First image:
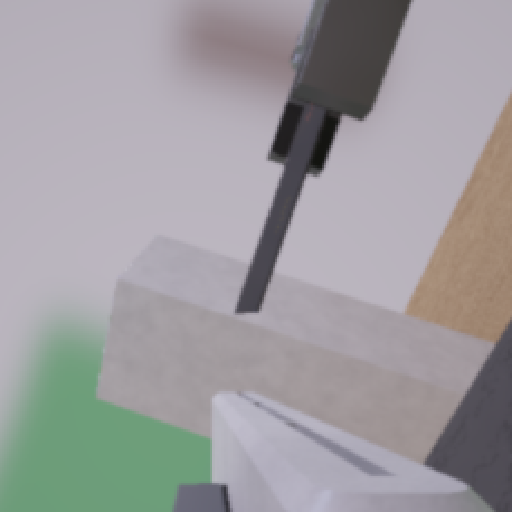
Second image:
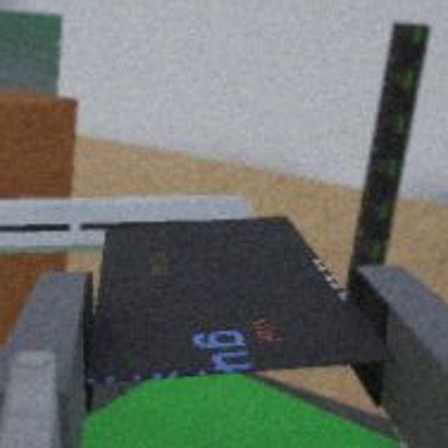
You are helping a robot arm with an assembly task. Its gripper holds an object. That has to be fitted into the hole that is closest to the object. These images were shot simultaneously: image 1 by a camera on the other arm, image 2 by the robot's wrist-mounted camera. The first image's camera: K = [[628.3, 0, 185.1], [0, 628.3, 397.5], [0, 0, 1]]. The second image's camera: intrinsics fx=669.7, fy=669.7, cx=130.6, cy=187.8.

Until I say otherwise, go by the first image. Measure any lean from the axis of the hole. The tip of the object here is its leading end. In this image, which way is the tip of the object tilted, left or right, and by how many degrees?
Left, 19 degrees
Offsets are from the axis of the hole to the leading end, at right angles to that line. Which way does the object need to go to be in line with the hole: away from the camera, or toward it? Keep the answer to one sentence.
It needs to go toward the camera.
